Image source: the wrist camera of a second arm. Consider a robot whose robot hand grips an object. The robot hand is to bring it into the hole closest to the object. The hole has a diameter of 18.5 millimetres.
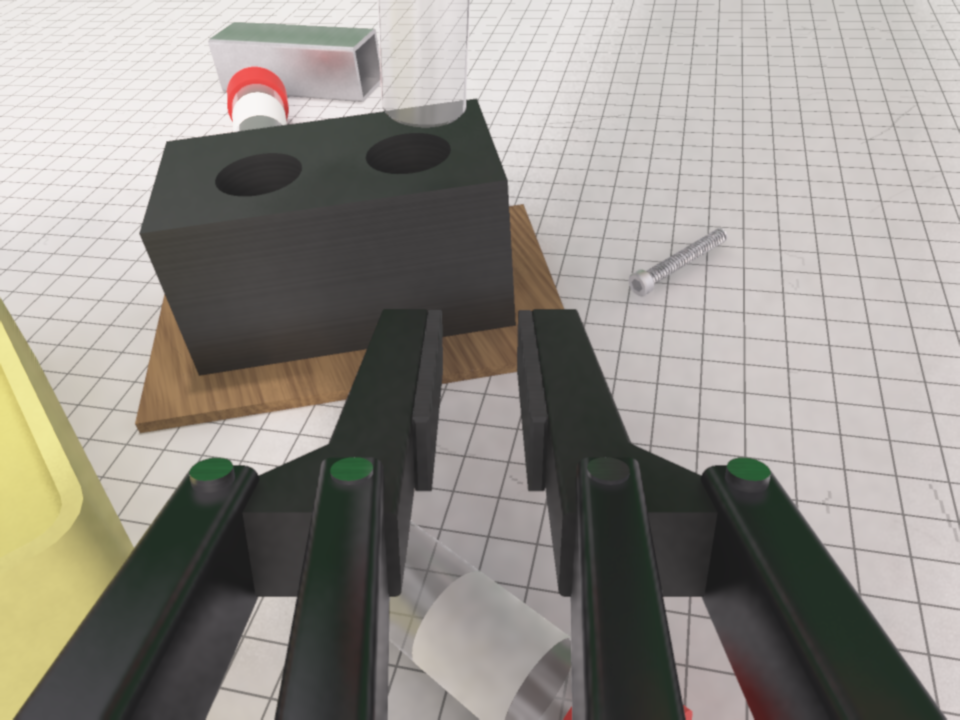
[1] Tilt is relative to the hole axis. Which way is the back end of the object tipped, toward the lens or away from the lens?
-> Toward the lens
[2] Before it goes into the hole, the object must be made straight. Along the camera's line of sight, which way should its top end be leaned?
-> Away from the camera
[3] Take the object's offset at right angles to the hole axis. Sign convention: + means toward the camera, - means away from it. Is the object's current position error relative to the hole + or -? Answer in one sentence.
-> The error is +.
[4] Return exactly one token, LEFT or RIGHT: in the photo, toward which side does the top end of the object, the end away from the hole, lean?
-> RIGHT
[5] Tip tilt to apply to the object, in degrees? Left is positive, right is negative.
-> -7°
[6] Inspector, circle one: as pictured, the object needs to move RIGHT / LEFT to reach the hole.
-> Left
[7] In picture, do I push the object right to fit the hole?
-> No
